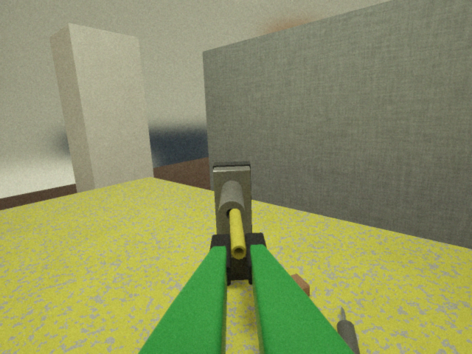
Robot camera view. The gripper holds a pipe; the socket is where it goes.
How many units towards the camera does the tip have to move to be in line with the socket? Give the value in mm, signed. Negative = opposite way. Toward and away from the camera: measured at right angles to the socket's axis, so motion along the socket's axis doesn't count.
-1.9

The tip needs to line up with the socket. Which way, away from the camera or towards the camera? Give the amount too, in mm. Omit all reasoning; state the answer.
1.9 mm away

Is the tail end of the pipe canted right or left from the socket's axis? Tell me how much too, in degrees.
2 degrees right

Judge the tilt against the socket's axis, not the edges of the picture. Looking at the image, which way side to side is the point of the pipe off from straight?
Left

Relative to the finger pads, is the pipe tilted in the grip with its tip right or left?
Left

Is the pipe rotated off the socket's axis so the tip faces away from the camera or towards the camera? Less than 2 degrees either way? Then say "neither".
neither

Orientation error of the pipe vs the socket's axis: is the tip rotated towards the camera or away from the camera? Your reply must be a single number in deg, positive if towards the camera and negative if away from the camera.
0

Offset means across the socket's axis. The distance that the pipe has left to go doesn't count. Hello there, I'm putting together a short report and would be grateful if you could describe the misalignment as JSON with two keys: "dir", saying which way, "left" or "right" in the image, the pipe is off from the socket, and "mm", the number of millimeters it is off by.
{"dir": "right", "mm": 2.2}

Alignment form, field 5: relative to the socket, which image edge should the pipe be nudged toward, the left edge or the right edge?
Left edge
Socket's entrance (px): [231, 214]
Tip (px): [235, 213]
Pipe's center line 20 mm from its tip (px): [236, 226]
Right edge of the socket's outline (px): [237, 214]
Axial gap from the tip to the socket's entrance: 4.4 mm
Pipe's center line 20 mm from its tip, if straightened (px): [235, 226]
